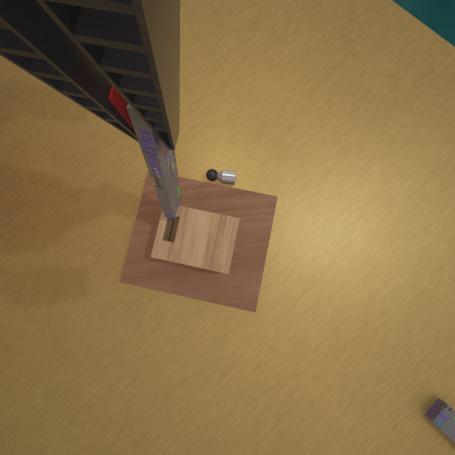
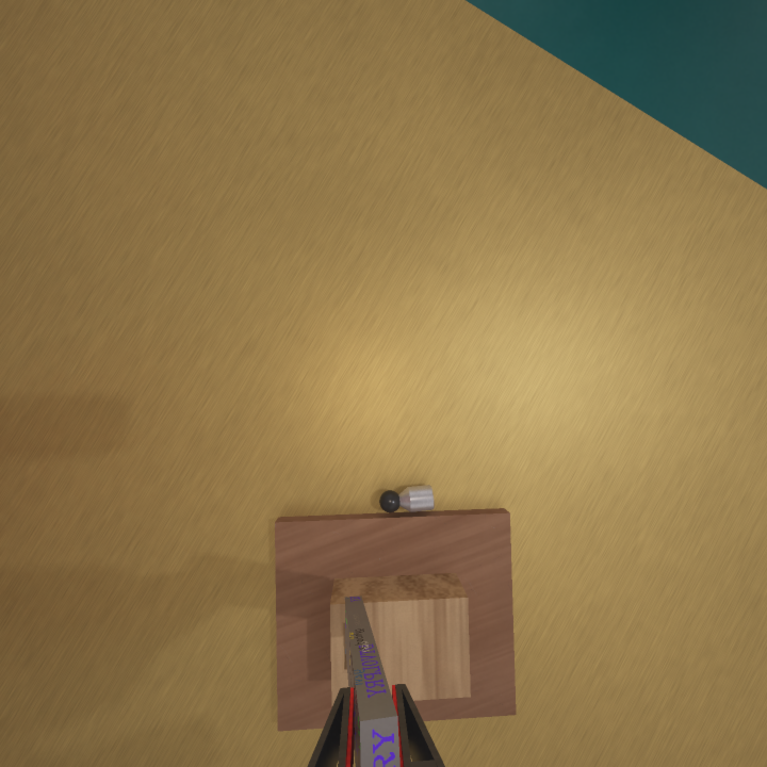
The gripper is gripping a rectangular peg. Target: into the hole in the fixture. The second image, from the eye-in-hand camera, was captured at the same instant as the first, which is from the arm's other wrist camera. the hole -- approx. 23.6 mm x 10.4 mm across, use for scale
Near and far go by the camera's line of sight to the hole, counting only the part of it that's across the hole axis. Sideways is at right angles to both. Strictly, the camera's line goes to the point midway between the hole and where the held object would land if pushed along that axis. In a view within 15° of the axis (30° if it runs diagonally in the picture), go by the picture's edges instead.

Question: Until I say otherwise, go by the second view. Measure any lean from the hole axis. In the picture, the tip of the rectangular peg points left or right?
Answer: left

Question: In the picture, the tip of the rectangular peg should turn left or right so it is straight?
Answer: right

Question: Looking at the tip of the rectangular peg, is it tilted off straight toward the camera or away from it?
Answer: Away

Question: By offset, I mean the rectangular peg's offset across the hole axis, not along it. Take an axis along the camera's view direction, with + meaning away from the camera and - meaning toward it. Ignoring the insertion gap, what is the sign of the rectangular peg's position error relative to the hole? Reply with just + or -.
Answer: -

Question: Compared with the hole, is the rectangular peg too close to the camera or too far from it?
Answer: Too close
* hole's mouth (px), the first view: [170, 228]
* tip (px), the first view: [173, 207]
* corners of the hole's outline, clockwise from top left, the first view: [168, 214], [179, 217], [173, 242], [162, 240]
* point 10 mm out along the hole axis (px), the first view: [167, 227]
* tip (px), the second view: [353, 621]
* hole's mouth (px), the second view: [353, 647]
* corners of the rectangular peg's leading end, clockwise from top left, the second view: [344, 597], [361, 595], [362, 646], [345, 648]
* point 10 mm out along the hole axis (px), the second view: [353, 662]
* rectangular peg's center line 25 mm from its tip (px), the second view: [356, 640]
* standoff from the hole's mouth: 8.2 mm
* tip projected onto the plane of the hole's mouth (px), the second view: [354, 610]
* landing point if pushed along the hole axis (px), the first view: [175, 209]

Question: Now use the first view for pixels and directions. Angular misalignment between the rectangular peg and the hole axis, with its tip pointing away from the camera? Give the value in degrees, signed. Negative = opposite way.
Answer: 1

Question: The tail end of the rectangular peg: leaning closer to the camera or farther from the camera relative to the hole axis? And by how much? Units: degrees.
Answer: 1 degree closer
